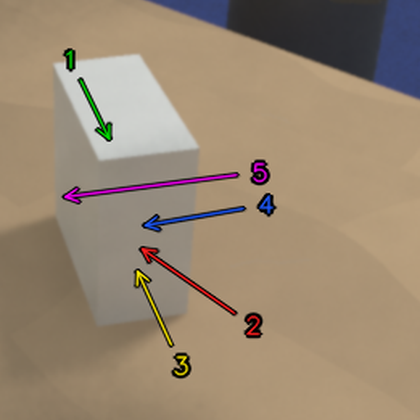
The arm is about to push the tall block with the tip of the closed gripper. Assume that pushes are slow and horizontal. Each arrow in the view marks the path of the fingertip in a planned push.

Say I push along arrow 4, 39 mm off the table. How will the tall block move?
It slides, and turns clockwise by about 30° (seen from above).

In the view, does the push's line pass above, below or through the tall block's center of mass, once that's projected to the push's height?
Below it

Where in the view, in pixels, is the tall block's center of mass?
[118, 185]

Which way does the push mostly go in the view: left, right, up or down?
left
